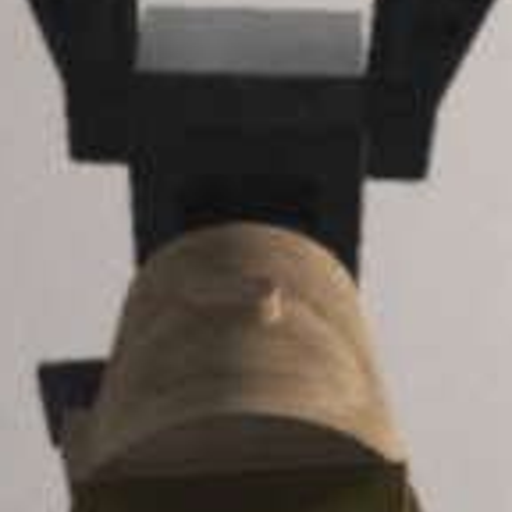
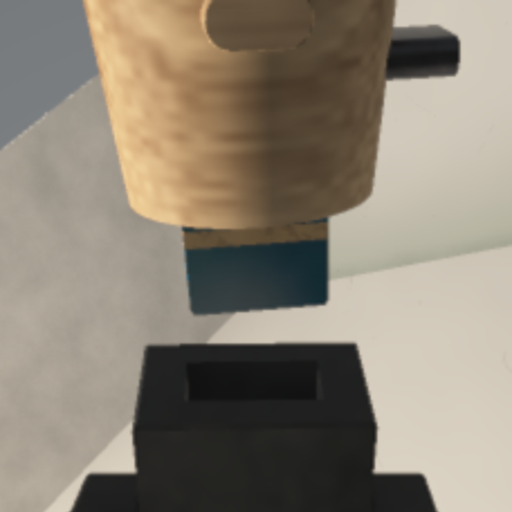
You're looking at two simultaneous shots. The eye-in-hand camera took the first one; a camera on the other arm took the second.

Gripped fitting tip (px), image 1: (240, 262)
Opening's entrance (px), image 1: (246, 213)
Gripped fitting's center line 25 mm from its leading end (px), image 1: (244, 459)
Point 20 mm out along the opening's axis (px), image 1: (239, 348)
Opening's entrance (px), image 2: (253, 380)
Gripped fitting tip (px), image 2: (256, 296)
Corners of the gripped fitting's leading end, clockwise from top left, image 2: (190, 287), (313, 277), (325, 305), (194, 316)
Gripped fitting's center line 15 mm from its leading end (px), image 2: (246, 97)
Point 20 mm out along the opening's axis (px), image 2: (251, 137)
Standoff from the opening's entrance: 7.6 mm
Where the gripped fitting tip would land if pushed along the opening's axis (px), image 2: (256, 379)
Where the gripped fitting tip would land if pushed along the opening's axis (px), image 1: (243, 214)

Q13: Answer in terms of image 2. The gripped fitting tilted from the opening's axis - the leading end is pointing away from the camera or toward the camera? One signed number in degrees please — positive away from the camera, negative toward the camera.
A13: -1.2

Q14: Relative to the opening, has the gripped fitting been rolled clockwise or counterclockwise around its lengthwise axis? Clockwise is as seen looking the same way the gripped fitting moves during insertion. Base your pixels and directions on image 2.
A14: Counterclockwise

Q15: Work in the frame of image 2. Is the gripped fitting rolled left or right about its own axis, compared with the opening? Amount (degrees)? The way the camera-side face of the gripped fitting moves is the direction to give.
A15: Right, 4.5°

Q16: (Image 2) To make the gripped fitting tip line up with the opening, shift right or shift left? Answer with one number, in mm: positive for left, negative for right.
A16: 0.3

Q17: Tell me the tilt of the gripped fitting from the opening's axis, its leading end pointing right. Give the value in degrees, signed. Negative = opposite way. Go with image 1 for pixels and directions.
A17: -2.5

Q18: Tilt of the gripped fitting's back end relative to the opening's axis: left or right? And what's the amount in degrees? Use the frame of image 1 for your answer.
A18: Right, 2.5°
